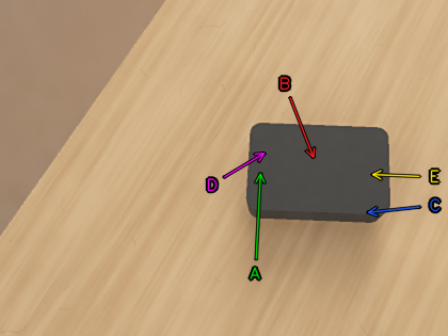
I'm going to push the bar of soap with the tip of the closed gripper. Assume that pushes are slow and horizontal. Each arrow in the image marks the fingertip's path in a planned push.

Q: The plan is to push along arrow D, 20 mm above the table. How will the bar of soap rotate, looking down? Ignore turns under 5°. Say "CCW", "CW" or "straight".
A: CW
